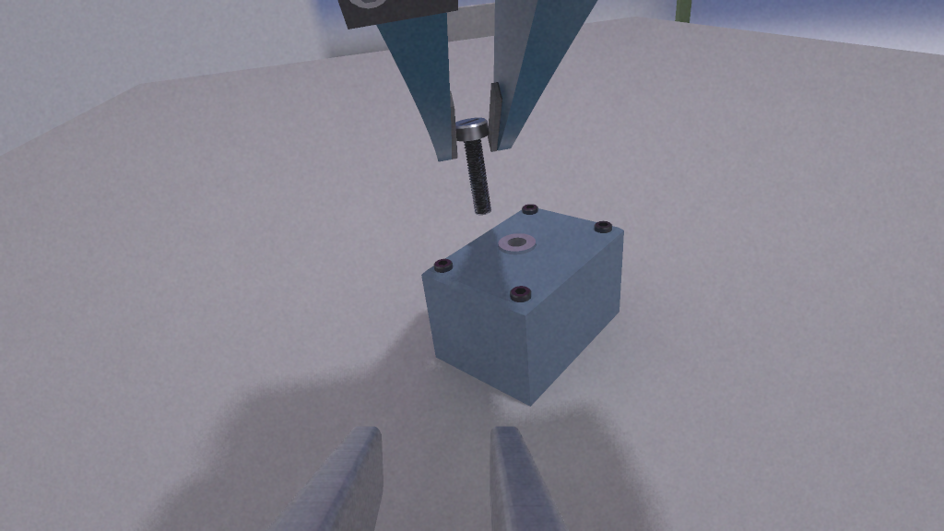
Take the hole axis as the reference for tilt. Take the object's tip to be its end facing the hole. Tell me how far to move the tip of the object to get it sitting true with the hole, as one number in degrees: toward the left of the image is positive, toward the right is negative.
3°

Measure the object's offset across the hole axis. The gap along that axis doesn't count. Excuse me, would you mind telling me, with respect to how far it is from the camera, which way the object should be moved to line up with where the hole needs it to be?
Nearer the camera

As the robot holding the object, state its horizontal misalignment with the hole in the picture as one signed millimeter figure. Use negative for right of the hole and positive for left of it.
+11 mm

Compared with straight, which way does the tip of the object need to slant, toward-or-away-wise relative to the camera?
Away from the camera

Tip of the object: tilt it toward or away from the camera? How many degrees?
Away, 3°

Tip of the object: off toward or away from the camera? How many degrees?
Toward, 3°
